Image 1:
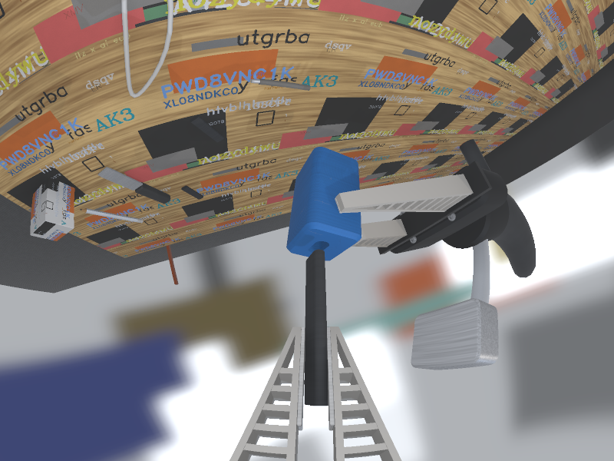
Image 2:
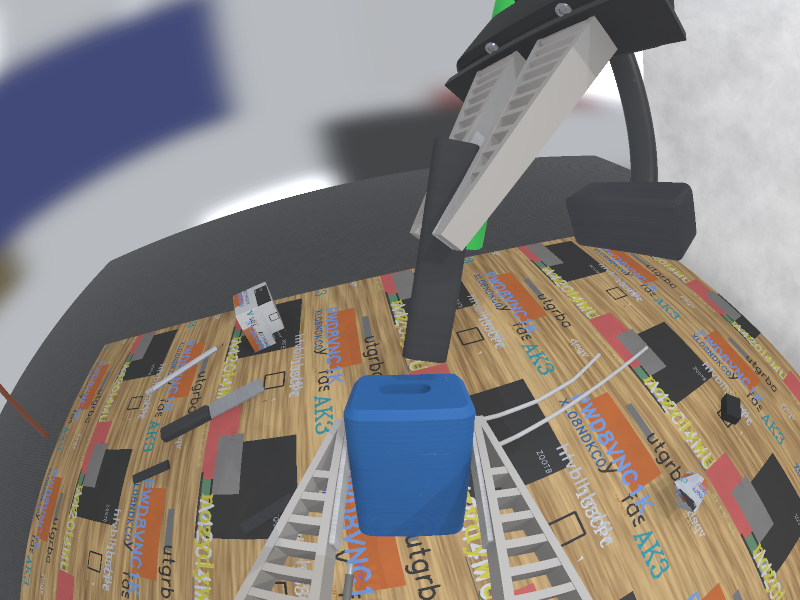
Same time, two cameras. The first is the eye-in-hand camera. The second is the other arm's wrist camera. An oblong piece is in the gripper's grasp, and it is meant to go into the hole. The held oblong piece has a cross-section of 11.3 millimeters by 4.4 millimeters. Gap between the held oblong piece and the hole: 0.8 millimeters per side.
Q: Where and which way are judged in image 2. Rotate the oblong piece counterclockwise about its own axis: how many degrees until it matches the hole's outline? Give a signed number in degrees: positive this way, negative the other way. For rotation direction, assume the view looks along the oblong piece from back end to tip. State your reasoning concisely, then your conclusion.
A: Across its tip, its midline runs from (402, 355) to (445, 360)
Matched to the hole, that would run from (402, 355) to (446, 360)
So it's rolled about 1° counterclockwise
Final answer: -1
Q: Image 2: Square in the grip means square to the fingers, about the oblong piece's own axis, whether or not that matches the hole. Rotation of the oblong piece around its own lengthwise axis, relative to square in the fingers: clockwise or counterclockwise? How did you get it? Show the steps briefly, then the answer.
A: Across its tip, its midline runs from (402, 355) to (445, 360)
Square in the fingers, that would run from (404, 358) to (442, 357)
So it's rolled about 24° clockwise
Final answer: Clockwise
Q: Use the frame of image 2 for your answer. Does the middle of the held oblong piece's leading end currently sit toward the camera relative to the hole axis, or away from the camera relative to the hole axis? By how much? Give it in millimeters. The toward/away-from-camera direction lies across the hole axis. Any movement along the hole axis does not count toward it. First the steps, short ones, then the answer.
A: Image 2: tip at (424, 358), hole at (404, 388)
Image 1: tip at (315, 256), hole at (318, 247)
Let g be the gap along the axis, d the offset away from image 2's camera, and s the offset to the right in image 2
s ≈ 4.9 mm
In image 2 it looks 7.6 mm out along the axis: 0.9 g + 0.43 d - 0.01 s = 7.6
In image 1 it looks -1.1 mm across the axis (right is positive): -0.91 d + 0.41 s = -1.1
Solving: g = 6.9 mm, d = 3.4 mm
Final answer: 3.4 mm away
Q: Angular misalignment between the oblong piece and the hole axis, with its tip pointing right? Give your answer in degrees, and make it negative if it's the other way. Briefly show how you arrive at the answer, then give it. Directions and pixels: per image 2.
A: Tip at (424, 358)
50 mm back along its center line: (455, 157)
If it were straight, that would be at (419, 155)
The difference has a component of 35.1 px right
At about 4.15 px/mm, that's 35.1 / 4.15 = 8.5 mm
Its back end leans asin(8.5 / 50) = 10° that way, so its tip points left
Final answer: -10
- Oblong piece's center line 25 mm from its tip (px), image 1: (315, 320)
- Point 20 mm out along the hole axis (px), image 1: (315, 294)
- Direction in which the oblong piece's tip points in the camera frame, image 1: [0.01, -0.80, 0.60]
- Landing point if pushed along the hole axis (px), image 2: (424, 382)
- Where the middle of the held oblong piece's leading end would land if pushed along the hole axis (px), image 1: (316, 241)
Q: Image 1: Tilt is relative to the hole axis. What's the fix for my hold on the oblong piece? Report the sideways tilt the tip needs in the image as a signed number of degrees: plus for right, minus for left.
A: 4°
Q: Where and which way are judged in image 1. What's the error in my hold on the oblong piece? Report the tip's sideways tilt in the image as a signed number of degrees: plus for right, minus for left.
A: -4°
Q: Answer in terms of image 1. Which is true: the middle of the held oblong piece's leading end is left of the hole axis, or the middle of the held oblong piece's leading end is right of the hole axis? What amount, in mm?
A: 1.1 mm left
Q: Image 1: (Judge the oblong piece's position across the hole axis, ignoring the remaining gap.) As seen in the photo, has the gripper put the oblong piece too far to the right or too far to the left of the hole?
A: It has put it too far to the left.
